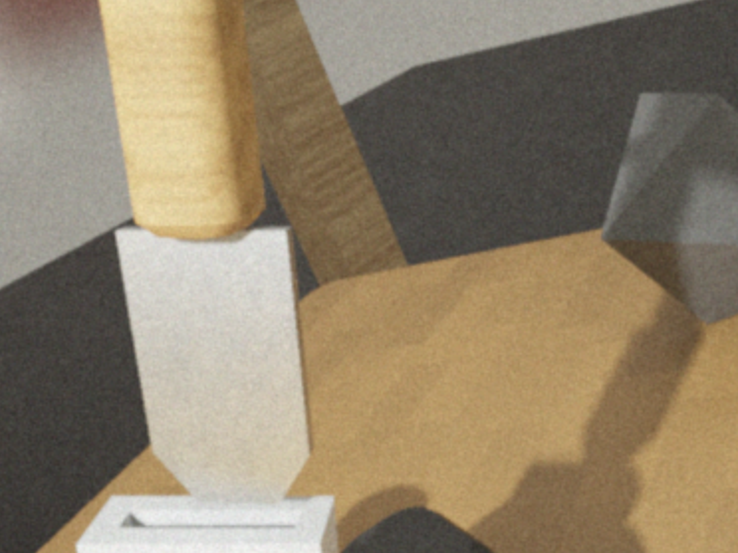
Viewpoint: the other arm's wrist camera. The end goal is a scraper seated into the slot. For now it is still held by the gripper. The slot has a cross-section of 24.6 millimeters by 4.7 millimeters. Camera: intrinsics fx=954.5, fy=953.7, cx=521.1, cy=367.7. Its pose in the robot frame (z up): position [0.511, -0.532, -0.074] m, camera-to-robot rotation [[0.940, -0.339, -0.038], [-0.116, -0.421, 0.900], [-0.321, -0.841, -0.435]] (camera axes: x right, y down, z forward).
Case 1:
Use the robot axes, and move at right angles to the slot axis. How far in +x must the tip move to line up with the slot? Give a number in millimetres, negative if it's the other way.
-4.0
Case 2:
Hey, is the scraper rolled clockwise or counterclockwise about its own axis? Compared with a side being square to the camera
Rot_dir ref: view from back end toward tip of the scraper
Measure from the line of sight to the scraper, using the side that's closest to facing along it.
clockwise
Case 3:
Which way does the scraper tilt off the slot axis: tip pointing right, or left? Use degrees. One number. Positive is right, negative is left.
1
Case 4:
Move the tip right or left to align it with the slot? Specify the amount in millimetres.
4.2 mm left
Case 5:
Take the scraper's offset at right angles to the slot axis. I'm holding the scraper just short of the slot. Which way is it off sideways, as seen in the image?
Right.
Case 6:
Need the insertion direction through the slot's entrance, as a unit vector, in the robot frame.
[-0.34, -0.05, -0.94]
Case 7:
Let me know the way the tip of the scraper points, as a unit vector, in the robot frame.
[-0.31, -0.08, -0.95]
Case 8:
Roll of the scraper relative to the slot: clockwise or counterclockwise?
clockwise
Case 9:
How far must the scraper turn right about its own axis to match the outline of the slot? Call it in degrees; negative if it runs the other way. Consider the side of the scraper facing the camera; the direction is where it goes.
6
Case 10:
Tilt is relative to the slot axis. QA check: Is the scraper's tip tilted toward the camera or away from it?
The tip is tilted 2° toward the camera.
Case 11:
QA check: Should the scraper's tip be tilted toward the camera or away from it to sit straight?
The tip should be tilted 2° away from the camera.
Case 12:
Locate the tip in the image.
(240, 501)
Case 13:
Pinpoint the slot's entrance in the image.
(211, 519)
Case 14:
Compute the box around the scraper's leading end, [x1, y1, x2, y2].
[199, 498, 281, 504]
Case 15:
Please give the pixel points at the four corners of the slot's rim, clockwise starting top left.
(129, 510), (301, 510), (295, 527), (117, 528)
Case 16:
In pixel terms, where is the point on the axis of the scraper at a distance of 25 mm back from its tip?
(217, 333)
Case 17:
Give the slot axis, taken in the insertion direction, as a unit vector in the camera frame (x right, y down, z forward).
[-0.01, 0.92, 0.38]
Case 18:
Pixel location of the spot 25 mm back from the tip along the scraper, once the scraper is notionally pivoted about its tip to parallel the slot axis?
(221, 336)
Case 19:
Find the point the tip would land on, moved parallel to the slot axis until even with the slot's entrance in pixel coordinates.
(242, 517)
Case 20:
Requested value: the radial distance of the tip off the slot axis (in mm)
4.3
